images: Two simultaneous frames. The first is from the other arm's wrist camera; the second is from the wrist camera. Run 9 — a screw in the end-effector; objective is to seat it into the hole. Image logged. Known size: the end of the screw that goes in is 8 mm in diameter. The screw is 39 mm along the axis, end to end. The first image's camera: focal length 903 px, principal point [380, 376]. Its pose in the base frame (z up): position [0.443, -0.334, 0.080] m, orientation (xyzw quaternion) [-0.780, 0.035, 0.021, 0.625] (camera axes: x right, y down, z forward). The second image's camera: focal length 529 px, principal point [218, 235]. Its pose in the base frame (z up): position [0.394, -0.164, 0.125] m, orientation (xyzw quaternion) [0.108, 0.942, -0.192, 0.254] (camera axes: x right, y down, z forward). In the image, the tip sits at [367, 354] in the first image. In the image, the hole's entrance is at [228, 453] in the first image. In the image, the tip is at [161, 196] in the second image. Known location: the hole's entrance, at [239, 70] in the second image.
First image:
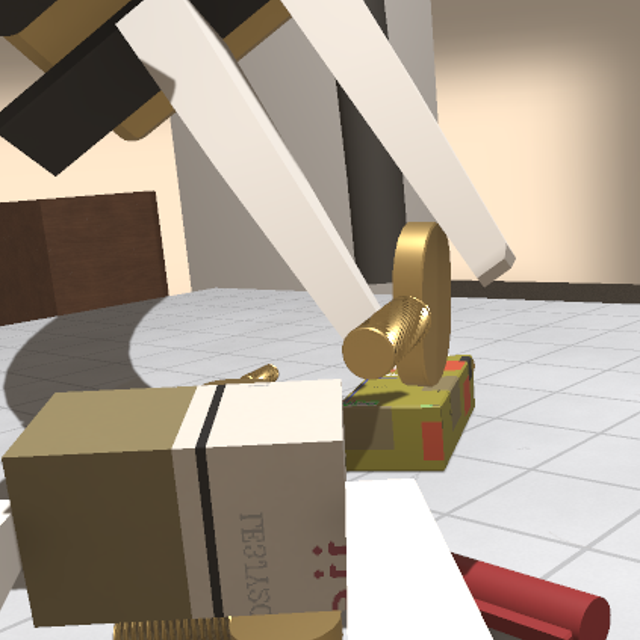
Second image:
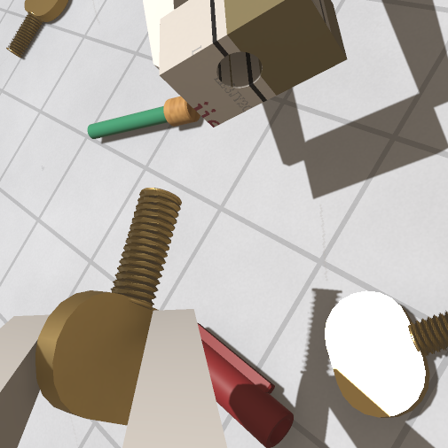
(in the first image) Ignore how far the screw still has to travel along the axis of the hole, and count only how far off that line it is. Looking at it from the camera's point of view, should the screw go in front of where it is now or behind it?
behind

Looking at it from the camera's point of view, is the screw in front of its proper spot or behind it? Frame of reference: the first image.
front

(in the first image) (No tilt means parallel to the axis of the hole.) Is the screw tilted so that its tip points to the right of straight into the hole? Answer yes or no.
no
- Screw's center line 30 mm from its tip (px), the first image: [424, 304]
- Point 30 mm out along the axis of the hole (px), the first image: [251, 367]
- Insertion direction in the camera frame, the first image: [0.05, 0.34, -0.94]
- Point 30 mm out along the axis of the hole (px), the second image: [251, 195]
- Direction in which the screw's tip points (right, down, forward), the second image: [0.23, -0.93, 0.30]
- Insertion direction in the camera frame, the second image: [-0.05, -0.85, 0.52]
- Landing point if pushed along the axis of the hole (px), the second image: [162, 99]
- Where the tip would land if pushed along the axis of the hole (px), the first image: [374, 421]

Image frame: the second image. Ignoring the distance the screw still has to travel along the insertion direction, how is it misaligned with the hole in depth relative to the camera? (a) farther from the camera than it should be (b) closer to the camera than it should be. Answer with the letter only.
a

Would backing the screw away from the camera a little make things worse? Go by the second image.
Yes
